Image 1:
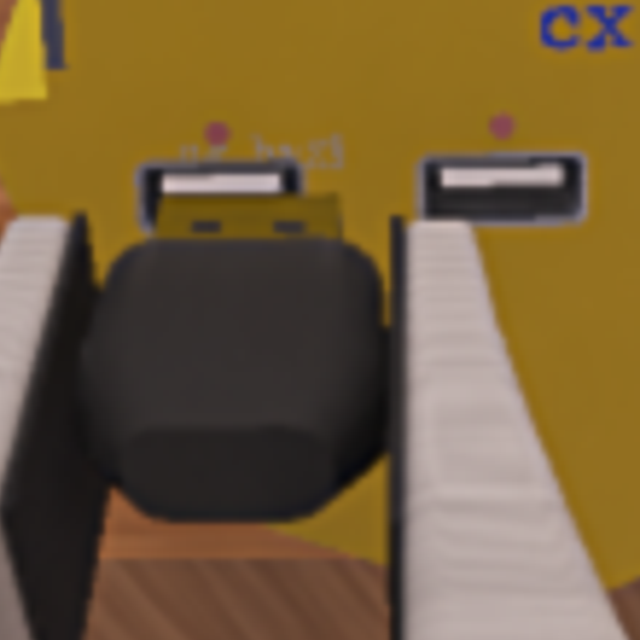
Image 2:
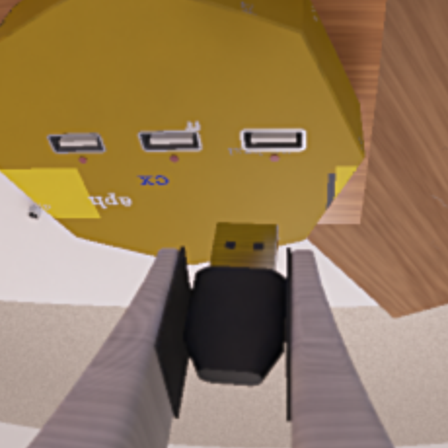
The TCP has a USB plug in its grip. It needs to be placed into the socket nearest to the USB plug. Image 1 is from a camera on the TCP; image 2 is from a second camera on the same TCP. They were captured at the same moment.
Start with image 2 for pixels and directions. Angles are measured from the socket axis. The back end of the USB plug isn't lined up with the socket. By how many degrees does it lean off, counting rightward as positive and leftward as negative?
-2°
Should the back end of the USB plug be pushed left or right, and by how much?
Right, 2°
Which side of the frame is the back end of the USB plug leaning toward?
Left
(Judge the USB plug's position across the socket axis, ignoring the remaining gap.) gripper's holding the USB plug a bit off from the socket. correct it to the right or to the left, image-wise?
to the right
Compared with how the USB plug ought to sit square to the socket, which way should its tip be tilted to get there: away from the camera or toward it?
Toward it
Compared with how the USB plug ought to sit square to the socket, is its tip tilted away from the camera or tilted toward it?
Away from the camera
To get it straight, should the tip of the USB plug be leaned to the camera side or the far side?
Lean it 5° to the camera side.
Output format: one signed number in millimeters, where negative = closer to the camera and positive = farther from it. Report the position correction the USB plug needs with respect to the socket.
-5
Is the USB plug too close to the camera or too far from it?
Too far
